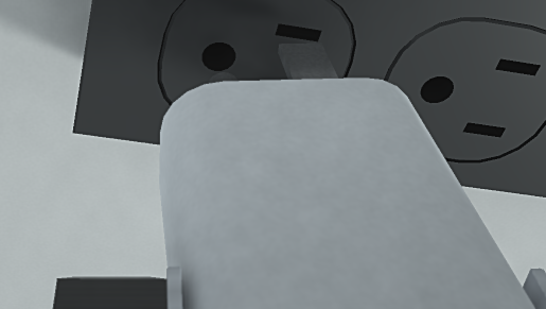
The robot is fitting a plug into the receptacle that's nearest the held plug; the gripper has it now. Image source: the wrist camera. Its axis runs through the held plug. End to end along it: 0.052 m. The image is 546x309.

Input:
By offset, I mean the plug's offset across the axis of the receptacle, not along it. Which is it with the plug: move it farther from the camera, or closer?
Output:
Move it closer to the camera, 0.8 mm.
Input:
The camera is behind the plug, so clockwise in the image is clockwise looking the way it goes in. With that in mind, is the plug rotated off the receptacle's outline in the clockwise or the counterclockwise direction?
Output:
It's rotated off in the counterclockwise direction.
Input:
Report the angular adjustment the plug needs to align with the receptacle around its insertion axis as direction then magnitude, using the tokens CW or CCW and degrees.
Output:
CW 9
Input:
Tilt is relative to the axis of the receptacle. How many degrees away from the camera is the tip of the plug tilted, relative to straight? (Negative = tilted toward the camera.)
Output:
-2°
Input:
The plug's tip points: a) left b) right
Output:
a
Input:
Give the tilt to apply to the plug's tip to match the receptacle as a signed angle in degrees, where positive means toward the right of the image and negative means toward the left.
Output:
+3°
